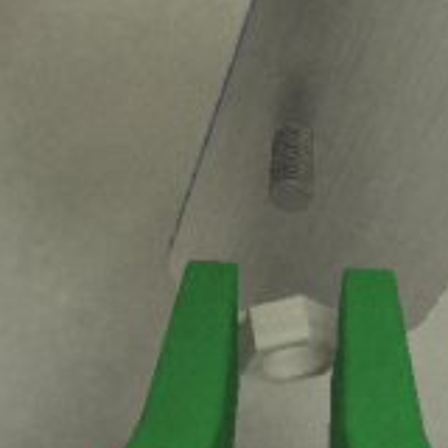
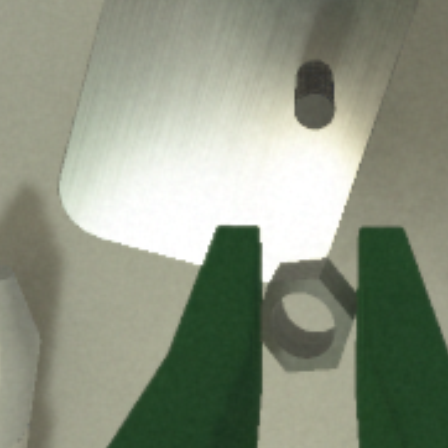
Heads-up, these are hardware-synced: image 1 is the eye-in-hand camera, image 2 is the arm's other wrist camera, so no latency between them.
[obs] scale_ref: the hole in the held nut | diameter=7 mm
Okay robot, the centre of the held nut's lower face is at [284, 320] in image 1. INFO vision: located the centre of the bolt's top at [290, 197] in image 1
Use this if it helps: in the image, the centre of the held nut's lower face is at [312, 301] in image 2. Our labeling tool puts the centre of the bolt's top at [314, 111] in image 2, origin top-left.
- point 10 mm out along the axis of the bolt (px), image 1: [287, 252]
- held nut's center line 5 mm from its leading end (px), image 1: [292, 362]
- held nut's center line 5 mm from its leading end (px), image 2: [302, 325]
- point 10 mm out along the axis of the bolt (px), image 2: [314, 146]
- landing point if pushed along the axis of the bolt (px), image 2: [313, 168]
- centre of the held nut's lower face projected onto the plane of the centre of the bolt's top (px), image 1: [293, 145]
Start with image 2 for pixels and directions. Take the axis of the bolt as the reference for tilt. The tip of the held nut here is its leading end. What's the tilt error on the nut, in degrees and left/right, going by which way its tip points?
12° right
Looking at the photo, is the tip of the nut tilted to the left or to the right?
To the right.
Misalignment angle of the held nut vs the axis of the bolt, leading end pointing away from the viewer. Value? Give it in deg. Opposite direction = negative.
11
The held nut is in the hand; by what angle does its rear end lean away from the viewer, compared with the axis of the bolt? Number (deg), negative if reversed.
-11
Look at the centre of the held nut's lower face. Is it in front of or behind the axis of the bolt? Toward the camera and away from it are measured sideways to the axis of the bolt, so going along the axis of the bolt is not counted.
behind
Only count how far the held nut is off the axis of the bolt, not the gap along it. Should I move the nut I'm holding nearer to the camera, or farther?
I should move it nearer.
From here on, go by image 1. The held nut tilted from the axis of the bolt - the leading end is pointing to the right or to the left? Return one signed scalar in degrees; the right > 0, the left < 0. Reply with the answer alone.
-12
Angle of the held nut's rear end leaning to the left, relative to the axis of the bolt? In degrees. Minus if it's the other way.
-12
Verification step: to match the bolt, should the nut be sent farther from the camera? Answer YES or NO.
YES
